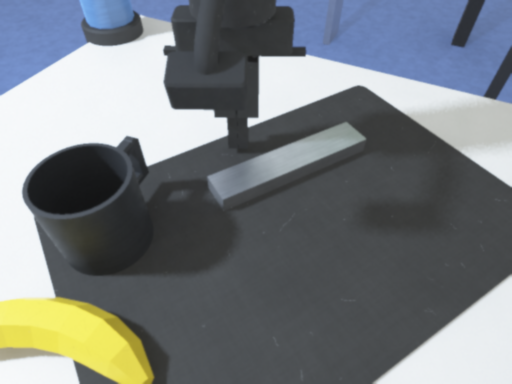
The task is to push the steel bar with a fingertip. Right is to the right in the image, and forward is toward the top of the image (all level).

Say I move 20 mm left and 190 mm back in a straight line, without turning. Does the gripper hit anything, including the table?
Yes
